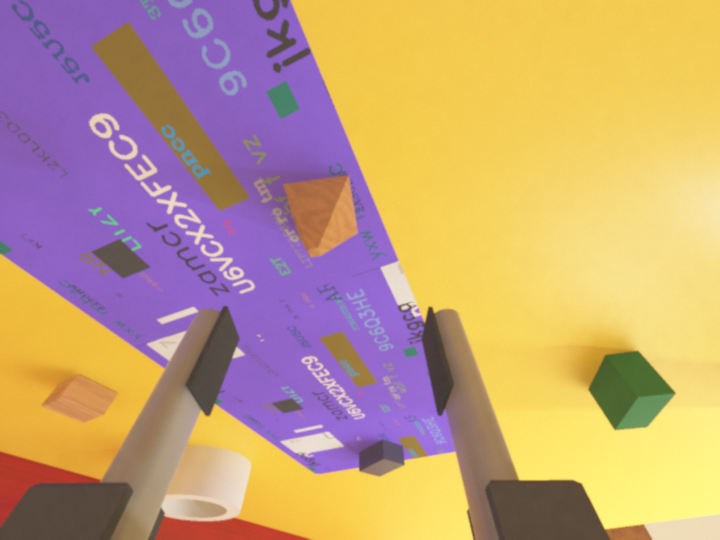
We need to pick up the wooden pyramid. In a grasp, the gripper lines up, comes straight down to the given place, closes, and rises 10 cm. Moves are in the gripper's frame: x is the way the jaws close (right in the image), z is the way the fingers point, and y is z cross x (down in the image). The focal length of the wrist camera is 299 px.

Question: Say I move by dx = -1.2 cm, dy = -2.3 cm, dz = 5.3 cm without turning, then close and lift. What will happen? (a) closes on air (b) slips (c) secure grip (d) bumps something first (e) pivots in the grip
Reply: c

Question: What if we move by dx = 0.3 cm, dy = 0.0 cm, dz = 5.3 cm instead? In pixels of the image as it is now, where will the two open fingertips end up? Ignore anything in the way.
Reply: (273, 245) and (412, 246)

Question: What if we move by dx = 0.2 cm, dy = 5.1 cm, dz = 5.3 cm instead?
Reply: (285, 313) and (401, 313)
